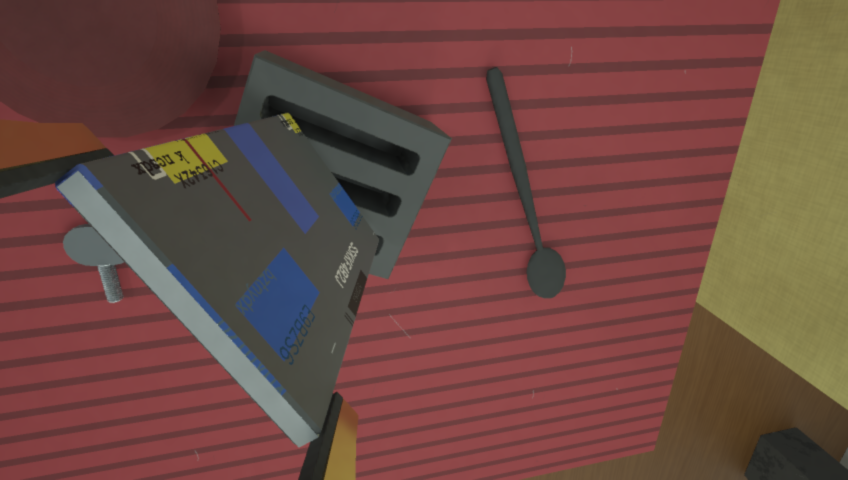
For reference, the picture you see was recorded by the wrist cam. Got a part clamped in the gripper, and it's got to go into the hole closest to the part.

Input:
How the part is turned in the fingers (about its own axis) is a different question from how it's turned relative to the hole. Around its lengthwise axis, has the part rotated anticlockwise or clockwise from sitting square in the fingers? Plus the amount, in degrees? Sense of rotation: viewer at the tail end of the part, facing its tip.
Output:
Clockwise, 3 deg
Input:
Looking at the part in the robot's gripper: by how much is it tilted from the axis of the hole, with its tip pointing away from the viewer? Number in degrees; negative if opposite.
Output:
5
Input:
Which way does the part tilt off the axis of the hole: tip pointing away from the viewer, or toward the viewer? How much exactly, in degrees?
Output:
Away, 5 deg
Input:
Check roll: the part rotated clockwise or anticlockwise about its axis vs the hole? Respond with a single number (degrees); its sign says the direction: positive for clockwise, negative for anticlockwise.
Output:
33
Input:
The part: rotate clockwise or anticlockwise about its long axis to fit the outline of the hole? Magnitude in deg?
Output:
Anticlockwise, 33 deg
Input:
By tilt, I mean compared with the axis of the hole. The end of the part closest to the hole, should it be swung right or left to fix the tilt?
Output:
It should be swung left.
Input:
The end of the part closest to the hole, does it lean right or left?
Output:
It leans right.
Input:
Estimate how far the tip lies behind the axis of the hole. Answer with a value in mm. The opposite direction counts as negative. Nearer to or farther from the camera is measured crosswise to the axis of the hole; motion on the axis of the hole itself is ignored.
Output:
-2.7
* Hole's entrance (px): [327, 183]
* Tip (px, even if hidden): [330, 183]
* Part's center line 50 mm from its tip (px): [299, 215]
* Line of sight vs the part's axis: 17 deg
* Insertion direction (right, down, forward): [-0.21, -0.41, 0.89]
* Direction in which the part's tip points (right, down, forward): [0.01, -0.34, 0.94]
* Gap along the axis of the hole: 8.3 mm
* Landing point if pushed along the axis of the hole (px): [329, 177]
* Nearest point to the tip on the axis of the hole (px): [328, 189]
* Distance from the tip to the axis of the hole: 2.9 mm
